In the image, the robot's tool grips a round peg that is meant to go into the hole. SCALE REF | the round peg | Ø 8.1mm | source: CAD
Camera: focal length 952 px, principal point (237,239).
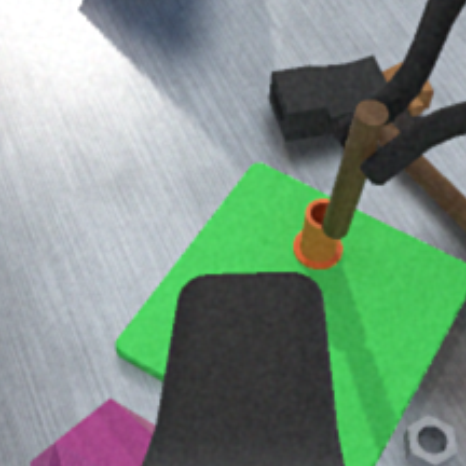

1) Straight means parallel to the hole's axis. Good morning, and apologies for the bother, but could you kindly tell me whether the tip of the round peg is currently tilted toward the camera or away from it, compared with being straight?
Away
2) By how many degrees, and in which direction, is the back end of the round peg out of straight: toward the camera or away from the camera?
3°, toward the camera
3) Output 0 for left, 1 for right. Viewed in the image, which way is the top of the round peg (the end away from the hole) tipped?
1
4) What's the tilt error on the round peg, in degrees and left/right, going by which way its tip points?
3° left
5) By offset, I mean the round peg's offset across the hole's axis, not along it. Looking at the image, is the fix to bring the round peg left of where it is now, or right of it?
The fix is to bring it left.
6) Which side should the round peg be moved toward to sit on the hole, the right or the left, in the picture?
left
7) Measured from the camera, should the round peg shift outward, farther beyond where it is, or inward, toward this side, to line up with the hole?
Outward
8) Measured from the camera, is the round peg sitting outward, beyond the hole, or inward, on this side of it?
Inward
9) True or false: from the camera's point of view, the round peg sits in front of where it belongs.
True
